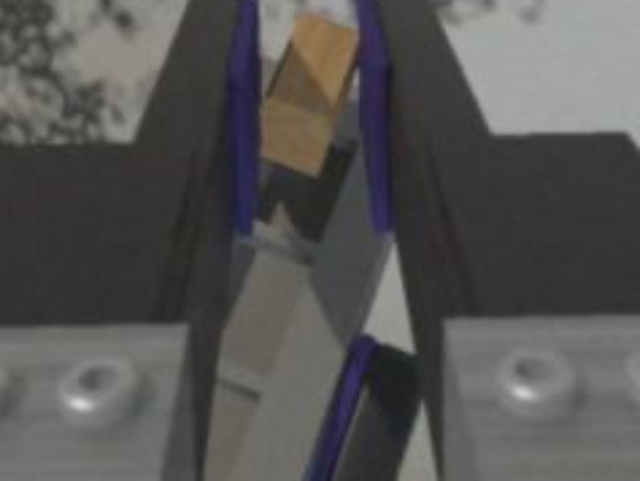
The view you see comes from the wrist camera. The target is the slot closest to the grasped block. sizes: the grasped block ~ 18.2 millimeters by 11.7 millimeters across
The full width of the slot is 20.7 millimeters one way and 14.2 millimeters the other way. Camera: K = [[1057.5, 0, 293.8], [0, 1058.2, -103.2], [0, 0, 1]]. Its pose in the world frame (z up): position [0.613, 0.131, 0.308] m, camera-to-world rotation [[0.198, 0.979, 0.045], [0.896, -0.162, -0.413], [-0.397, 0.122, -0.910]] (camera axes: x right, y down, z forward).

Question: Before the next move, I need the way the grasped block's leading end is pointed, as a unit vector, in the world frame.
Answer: [0.60, -0.51, -0.62]
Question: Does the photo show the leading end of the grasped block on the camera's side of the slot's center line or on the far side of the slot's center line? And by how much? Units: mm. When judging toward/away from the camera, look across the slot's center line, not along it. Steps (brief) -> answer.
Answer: Leading end at (302, 121), slot at (303, 177)
Gap along the axis ≈ 7.3 mm
Pushed straight in, it lands at (303, 141)
Its miss has a component of 35.6 px away from the camera
Scale that way ≈ 5.09 px/mm
Offset = 35.6 / 5.09 = 7.0 mm
So: 7.0 mm to the far side
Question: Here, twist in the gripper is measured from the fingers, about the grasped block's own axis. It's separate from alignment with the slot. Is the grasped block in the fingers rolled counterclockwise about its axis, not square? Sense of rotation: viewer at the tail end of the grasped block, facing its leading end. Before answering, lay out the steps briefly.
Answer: Across its leading end, its midline runs from (277, 111) to (328, 131)
Square in the fingers, that would run from (275, 120) to (330, 122)
So it's rolled about 21° clockwise
So: no
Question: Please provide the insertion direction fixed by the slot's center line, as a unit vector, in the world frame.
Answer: [0.69, -0.40, -0.61]
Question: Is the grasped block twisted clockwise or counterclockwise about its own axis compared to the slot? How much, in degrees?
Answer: 1° counterclockwise
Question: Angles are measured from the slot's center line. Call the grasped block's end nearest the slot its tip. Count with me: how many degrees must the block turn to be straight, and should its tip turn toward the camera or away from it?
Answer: 5 degrees, toward the camera.
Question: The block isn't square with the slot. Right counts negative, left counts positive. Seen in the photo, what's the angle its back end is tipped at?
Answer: -7°
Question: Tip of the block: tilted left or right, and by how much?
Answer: Left by 7°
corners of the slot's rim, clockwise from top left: (287, 116), (360, 140), (320, 243), (243, 215)
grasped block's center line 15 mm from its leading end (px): (312, 83)
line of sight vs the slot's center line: 27°
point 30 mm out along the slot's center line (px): (300, 87)
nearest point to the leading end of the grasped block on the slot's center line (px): (302, 157)
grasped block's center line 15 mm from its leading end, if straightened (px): (301, 75)
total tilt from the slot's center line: 9°
